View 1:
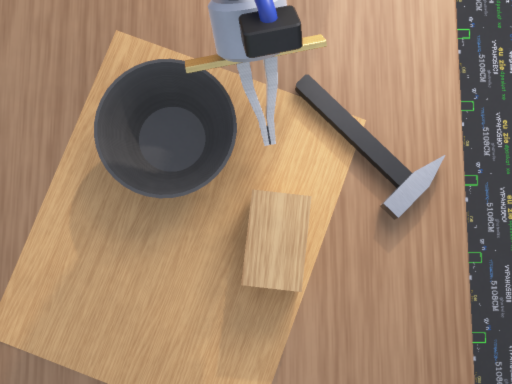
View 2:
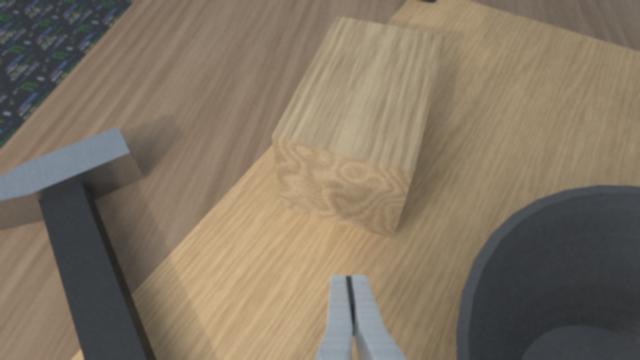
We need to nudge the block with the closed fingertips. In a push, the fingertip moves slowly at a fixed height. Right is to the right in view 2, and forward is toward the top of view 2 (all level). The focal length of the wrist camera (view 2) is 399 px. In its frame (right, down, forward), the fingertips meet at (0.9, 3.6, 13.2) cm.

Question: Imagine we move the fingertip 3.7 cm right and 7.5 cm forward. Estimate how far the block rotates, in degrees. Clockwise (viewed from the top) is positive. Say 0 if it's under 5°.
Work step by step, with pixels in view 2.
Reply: The push goes from (347, 289) to (425, 127).
In view 2, it goes mostly up.
The center of mass is at (363, 121). Projected to the push's height, it's at (367, 92).
The push's line passes right of the center of mass.
Pushing up, right of the center of mass, turns it counterclockwise.
Answer: -24

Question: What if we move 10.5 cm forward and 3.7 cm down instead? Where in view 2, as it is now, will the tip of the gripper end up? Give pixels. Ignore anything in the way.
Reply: (335, 134)
